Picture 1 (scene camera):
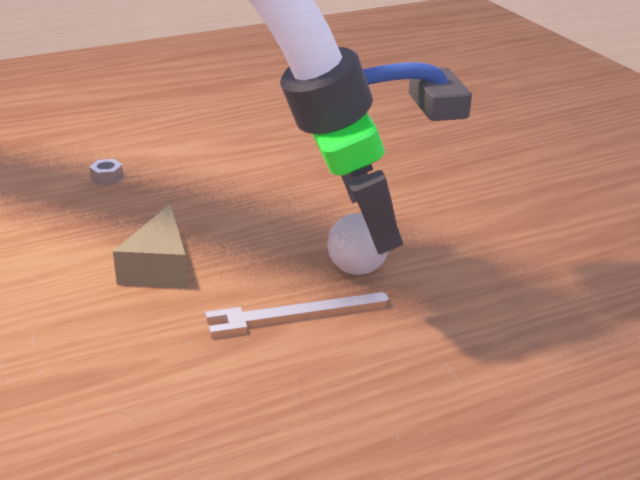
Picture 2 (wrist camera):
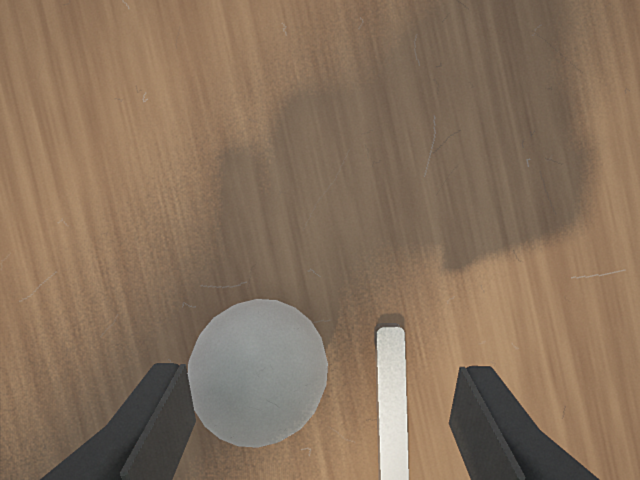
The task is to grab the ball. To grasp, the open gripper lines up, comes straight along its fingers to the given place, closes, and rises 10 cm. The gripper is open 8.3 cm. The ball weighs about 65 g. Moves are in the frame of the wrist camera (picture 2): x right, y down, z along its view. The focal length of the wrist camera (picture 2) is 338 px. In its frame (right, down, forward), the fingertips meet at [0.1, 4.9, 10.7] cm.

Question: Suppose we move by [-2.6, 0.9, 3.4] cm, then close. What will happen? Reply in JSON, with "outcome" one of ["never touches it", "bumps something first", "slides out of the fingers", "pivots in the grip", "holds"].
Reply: {"outcome": "holds"}

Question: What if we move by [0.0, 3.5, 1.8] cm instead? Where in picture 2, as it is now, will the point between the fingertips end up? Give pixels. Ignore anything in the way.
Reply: [321, 465]

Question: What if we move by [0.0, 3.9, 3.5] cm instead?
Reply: [321, 448]

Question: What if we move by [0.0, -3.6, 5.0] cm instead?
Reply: [321, 268]

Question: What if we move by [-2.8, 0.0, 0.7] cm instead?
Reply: [240, 384]

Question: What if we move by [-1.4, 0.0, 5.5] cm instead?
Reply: [292, 341]

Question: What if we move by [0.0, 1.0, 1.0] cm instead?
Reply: [322, 410]
